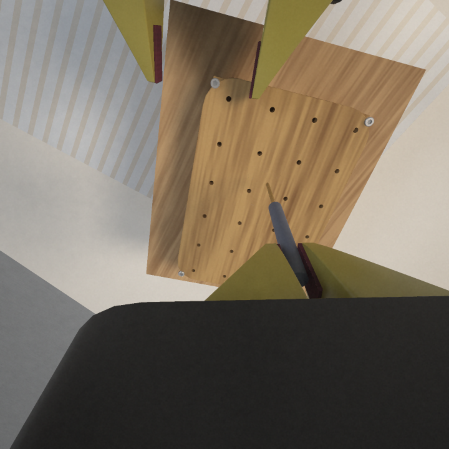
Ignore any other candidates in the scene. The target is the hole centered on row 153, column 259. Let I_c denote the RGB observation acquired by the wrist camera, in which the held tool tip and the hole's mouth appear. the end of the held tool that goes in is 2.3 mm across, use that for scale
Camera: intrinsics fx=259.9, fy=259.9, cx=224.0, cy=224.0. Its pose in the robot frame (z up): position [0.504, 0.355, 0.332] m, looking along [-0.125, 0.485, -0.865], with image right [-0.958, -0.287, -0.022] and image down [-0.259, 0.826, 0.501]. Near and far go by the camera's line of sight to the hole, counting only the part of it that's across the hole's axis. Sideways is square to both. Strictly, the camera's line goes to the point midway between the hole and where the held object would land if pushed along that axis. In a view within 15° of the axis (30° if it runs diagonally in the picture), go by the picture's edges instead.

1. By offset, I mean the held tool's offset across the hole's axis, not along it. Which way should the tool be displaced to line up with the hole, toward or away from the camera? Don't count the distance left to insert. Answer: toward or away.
toward

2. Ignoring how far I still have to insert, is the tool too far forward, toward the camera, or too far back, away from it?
It's too far back.
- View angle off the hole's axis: 16°

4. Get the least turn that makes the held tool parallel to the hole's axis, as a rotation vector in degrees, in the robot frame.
[-1, -1, 0]

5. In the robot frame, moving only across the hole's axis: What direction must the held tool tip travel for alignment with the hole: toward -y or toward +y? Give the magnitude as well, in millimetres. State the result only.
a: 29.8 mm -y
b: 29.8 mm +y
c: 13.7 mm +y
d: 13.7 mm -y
d
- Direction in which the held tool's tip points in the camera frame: [0.03, -0.49, 0.87]
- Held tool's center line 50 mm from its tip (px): (277, 216)
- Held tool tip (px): (267, 182)

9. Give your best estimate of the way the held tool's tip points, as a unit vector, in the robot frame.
[-0.01, 0.01, -1.00]
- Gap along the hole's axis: 15.0 mm

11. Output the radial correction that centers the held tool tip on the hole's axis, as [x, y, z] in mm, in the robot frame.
[8.9, -13.7, 0.0]
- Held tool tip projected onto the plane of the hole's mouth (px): (264, 175)
